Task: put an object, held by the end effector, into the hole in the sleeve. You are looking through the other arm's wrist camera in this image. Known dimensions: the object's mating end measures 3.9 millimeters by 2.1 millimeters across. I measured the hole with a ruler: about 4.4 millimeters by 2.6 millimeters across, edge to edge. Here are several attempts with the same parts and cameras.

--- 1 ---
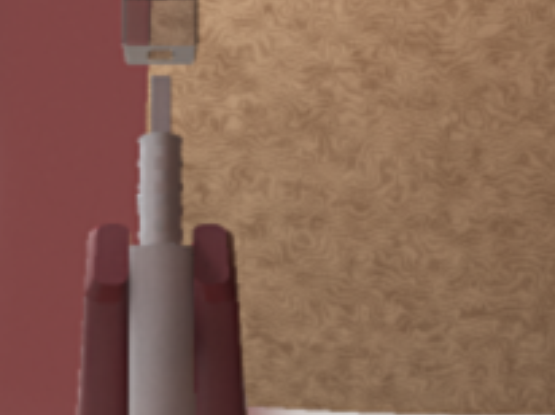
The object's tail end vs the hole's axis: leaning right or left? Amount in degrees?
0°
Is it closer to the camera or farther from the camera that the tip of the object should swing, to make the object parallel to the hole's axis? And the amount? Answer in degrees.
0°
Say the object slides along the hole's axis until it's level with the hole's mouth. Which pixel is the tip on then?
[160, 55]

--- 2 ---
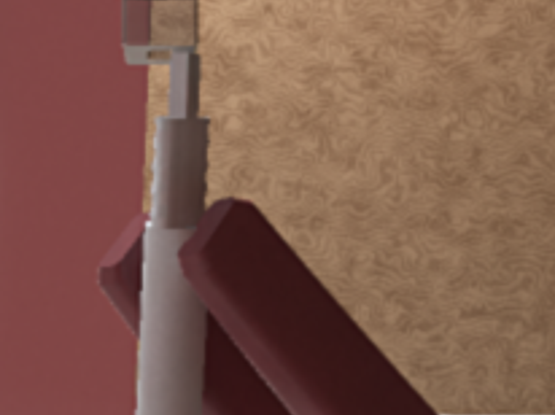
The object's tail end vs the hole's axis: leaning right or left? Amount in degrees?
Left, 3°
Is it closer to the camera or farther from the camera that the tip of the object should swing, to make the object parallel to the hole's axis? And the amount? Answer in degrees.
Farther, 11°
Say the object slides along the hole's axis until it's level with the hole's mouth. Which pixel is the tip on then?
[186, 48]

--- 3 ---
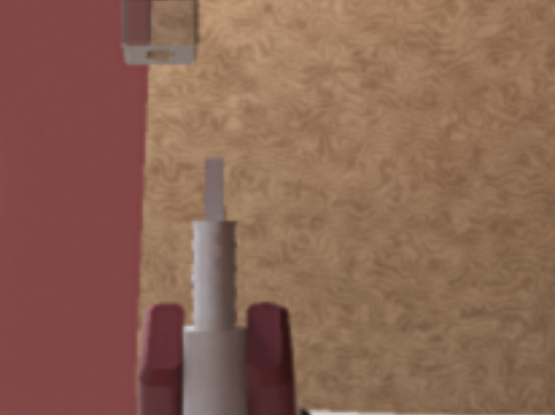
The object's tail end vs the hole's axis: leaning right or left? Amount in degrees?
0°
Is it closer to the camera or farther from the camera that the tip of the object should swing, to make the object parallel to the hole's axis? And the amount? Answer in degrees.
Farther, 3°
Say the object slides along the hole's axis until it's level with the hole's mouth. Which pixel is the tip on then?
[212, 55]

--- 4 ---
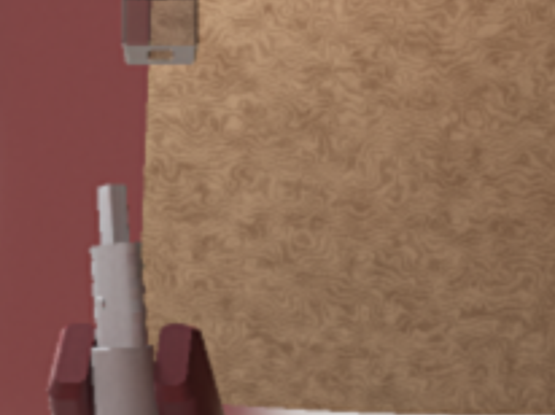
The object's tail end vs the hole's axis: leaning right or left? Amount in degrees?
Right, 4°
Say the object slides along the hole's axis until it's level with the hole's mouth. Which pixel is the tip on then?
[112, 69]

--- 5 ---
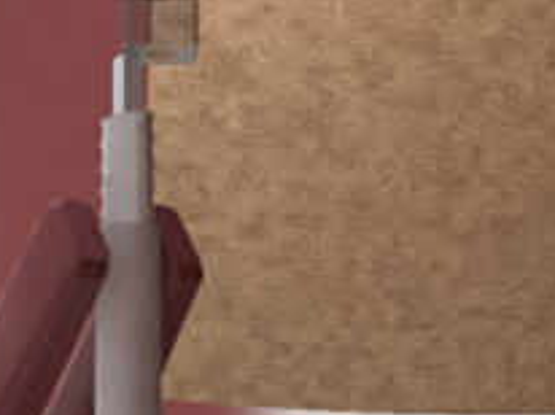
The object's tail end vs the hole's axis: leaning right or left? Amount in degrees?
0°
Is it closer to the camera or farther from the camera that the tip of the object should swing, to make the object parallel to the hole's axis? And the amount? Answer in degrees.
Farther, 1°
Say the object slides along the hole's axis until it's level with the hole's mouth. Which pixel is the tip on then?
[127, 55]

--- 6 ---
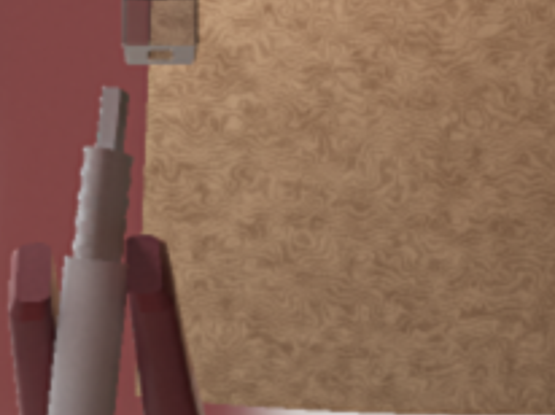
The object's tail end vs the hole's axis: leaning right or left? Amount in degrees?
Left, 6°
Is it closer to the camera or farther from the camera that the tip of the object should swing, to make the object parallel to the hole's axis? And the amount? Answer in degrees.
Farther, 2°
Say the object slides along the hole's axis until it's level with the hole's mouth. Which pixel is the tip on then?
[116, 53]

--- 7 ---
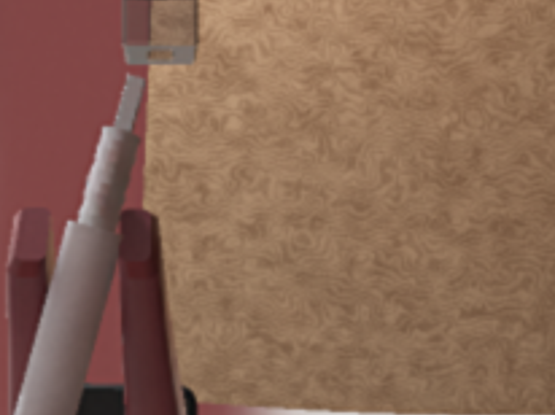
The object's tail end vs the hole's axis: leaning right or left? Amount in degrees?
Left, 15°
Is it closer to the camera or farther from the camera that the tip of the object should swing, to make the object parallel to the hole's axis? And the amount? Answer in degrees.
Farther, 3°
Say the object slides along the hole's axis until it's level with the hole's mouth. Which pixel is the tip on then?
[137, 75]

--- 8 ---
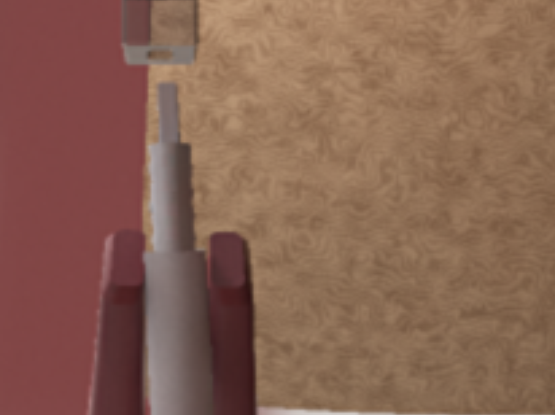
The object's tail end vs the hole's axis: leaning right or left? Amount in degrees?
Right, 2°
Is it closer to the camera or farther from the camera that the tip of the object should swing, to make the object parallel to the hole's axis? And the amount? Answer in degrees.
Farther, 4°
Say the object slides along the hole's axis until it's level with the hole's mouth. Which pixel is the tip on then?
[167, 58]
